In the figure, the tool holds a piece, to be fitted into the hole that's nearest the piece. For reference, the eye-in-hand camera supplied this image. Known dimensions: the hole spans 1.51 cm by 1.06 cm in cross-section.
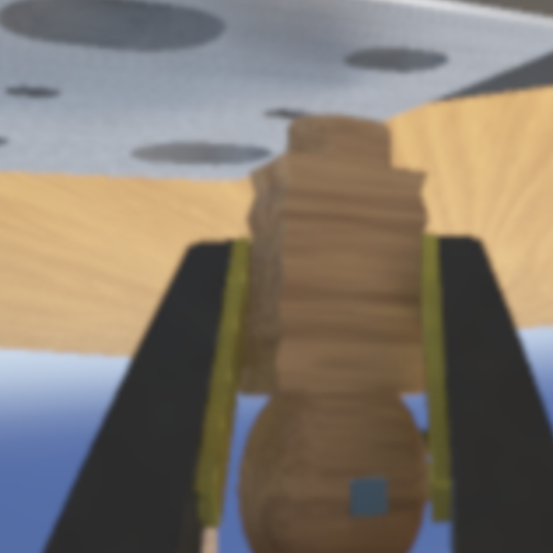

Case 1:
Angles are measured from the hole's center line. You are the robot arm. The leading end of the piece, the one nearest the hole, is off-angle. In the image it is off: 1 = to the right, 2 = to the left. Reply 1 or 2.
1
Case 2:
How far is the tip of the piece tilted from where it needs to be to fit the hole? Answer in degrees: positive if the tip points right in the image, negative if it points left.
+2.8°
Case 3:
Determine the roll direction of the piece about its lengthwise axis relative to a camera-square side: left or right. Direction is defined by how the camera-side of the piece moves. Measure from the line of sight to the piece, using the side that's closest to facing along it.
right
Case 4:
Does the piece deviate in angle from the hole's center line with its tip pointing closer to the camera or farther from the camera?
farther
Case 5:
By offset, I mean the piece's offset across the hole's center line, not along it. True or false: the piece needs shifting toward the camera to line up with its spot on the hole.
True
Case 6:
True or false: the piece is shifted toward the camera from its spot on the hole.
False
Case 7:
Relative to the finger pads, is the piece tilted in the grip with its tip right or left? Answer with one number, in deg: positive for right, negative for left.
0.0
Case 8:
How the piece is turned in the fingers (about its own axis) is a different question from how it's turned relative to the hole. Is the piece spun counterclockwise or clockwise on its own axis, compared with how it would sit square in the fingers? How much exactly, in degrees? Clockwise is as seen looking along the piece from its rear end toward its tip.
31.4° clockwise
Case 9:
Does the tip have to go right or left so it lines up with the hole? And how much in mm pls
8.1 mm right
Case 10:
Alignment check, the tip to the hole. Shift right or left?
right
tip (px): (339, 126)
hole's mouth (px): (397, 60)
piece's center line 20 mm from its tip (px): (336, 288)
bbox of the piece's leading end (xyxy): [289, 113, 388, 138]
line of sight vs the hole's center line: 74.2°
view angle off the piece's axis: 73.6°
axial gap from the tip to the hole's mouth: 6.9 mm
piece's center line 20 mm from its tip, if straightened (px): (345, 289)
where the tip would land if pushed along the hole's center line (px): (338, 75)
